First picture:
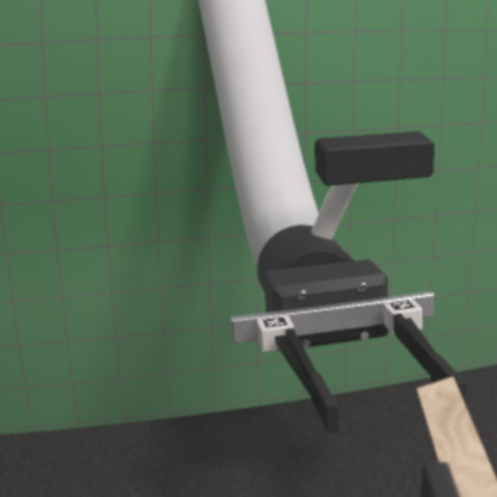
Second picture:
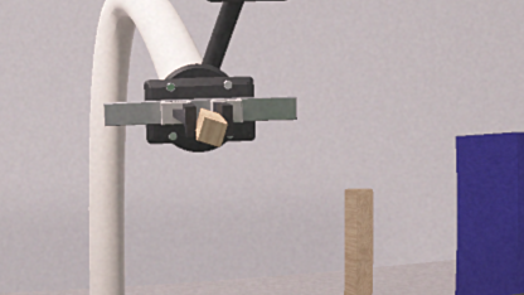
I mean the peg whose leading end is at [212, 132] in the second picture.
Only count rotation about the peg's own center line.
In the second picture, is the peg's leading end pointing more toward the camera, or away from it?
Toward

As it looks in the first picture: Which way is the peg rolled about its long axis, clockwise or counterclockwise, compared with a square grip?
Counterclockwise

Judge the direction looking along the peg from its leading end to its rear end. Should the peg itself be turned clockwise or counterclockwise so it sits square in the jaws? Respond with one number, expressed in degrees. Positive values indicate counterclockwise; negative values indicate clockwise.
19

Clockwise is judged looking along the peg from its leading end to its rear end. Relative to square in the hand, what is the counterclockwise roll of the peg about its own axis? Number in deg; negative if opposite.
-19

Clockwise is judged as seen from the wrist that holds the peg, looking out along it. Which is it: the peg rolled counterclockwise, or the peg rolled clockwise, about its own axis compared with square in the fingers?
Counterclockwise
